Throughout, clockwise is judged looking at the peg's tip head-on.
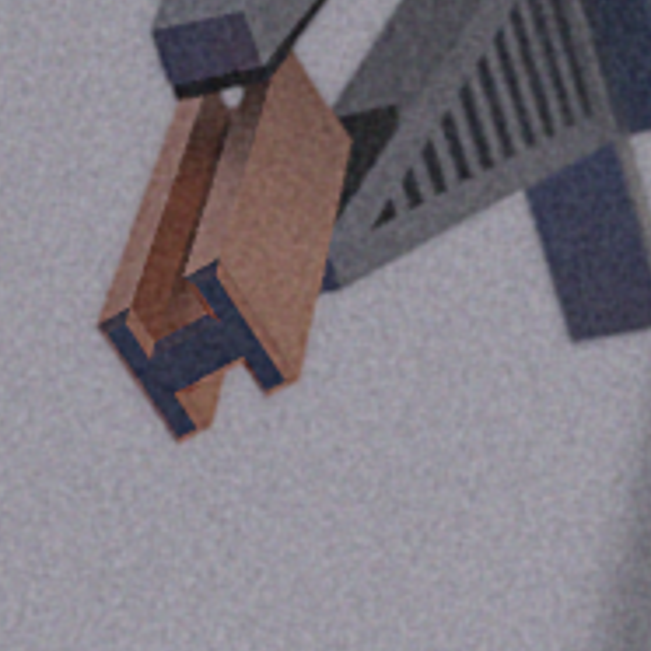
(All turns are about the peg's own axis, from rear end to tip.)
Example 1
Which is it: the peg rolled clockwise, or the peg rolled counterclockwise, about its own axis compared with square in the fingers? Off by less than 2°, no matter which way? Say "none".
Counterclockwise

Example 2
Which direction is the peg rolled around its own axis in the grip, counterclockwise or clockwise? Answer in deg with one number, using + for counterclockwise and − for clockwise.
13

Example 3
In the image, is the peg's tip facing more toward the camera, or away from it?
Toward
